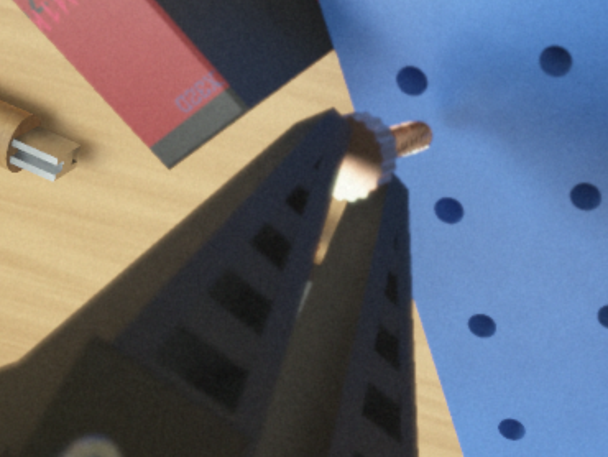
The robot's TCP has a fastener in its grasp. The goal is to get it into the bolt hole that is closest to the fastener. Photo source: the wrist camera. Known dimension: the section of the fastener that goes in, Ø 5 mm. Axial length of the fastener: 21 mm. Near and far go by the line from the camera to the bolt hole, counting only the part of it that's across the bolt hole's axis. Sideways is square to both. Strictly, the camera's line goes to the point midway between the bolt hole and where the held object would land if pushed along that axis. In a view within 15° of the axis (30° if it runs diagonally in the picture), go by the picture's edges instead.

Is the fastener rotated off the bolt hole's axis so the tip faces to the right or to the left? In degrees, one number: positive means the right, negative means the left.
17

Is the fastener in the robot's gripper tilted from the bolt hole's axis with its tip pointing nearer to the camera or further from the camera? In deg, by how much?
Further, 8°

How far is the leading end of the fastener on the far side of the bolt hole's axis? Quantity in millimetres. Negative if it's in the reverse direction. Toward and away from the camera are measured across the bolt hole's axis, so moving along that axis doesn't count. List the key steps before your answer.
Tip at (420, 134), bolt hole at (411, 81)
Gap along the axis ≈ 6.4 mm
Pushed straight in, it lands at (433, 118)
Its miss has a component of 15.3 px further from the camera
Scale that way ≈ 5.02 px/mm
Offset = 15.3 / 5.02 = 3.0 mm
Answer: 3.0
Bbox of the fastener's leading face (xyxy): [407, 120, 433, 149]
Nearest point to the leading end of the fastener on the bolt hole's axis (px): (397, 95)
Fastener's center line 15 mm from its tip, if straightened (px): (384, 180)
